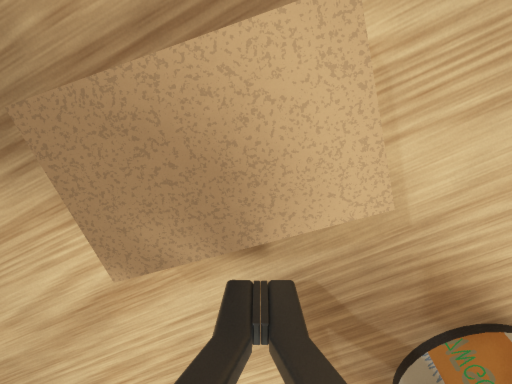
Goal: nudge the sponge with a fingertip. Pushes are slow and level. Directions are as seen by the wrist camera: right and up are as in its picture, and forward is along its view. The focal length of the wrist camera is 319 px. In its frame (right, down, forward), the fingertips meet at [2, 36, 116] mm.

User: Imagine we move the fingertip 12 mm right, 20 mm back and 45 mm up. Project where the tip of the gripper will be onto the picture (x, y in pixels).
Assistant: [300, 160]

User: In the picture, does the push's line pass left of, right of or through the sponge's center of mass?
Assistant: Right of it

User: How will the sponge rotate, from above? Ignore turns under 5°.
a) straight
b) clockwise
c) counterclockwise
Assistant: c
